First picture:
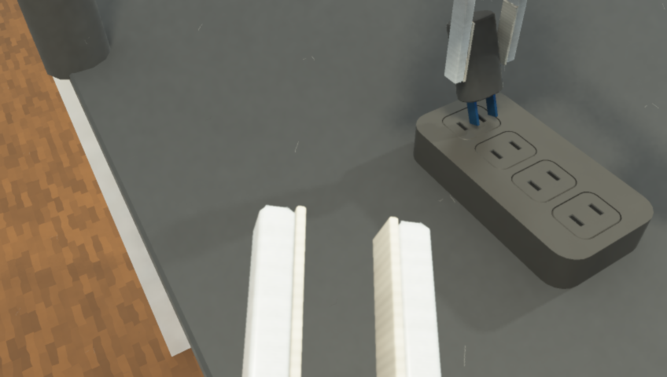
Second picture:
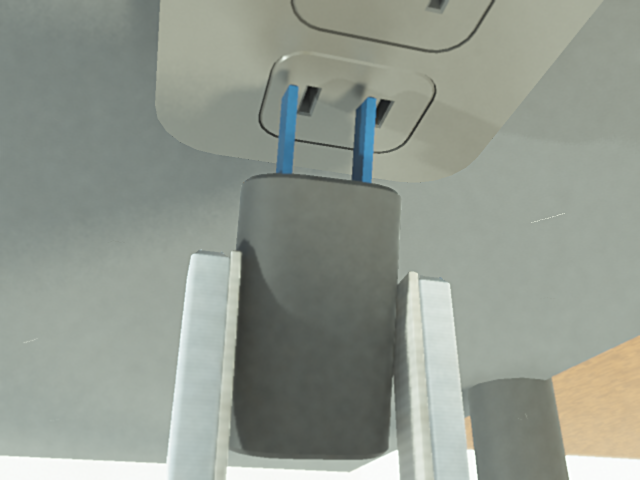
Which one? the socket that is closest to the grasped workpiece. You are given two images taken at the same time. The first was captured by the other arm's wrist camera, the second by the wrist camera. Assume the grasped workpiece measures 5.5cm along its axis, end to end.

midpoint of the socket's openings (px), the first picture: (471, 121)
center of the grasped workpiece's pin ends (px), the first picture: (483, 120)
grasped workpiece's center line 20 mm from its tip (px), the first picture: (479, 85)
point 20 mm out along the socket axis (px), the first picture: (476, 91)
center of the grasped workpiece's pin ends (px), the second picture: (328, 96)
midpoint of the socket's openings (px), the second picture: (344, 107)
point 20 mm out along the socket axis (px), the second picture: (347, 207)
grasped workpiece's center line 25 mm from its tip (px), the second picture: (318, 249)
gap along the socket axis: 0.0024 m
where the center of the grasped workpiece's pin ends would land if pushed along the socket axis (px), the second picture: (328, 85)
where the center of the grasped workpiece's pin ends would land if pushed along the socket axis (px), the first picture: (483, 123)
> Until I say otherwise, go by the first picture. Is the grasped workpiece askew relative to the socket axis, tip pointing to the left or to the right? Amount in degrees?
17 deg right
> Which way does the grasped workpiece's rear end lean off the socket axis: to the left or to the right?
left
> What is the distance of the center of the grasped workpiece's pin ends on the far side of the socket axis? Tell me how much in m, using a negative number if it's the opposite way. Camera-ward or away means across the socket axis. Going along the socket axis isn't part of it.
-0.0001
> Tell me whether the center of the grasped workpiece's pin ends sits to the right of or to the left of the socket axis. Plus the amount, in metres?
0.0063 m right
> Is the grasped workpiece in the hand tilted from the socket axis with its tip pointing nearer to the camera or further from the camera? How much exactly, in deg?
14 deg nearer
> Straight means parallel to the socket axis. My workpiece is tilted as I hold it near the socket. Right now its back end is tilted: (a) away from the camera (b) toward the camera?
a
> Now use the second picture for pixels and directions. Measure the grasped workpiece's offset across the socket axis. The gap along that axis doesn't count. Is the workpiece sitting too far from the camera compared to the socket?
No
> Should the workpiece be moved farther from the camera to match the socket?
Yes
